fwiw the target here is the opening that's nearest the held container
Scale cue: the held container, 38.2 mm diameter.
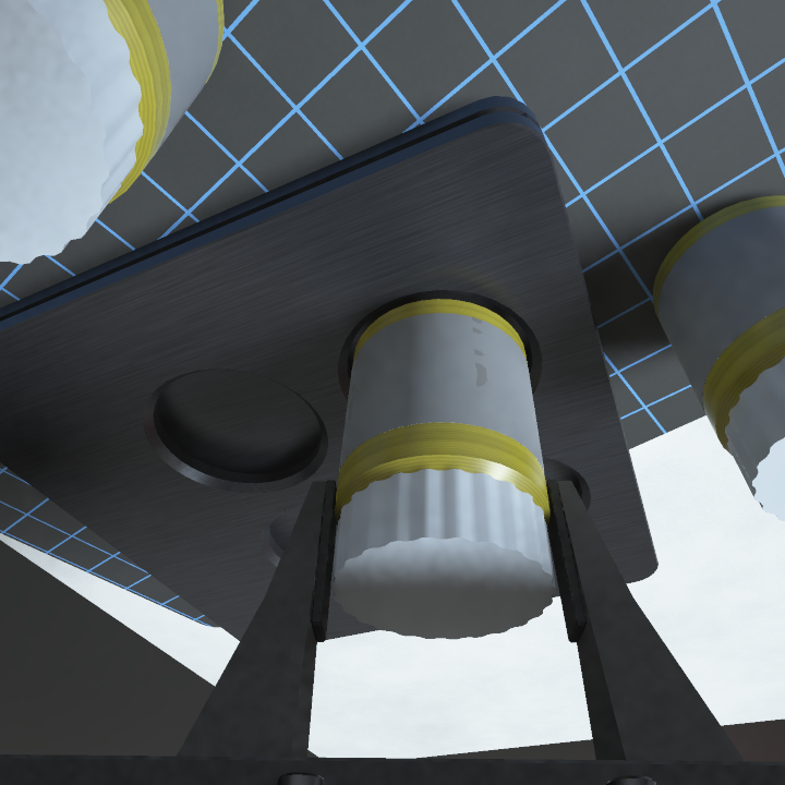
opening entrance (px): (439, 375)
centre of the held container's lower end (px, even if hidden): (438, 361)
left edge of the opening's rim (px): (347, 380)
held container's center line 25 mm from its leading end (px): (440, 448)
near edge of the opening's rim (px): (434, 298)
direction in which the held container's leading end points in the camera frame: [0.04, -0.72, 0.69]
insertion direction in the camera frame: [0.01, -0.69, 0.72]
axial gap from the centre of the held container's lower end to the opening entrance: 1.1 mm
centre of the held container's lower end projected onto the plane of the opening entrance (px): (438, 358)

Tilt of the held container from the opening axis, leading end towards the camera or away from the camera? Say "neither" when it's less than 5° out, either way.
neither

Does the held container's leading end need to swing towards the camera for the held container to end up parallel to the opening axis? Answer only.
no

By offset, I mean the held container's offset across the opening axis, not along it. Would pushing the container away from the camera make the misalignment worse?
No

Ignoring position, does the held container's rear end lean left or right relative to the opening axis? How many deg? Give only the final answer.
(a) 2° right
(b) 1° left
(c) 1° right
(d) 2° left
d

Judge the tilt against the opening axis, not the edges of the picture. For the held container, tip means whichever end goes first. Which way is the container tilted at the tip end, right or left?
Right
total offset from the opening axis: 5.2 mm
